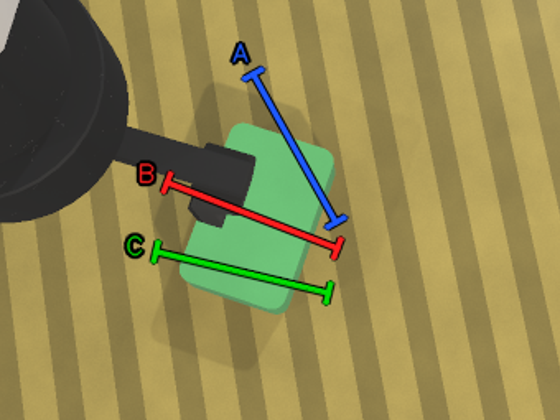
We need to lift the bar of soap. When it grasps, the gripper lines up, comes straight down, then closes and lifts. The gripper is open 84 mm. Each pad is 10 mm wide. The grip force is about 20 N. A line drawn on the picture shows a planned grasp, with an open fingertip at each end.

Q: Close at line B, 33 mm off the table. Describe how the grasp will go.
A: The fingers miss it, and close on air.
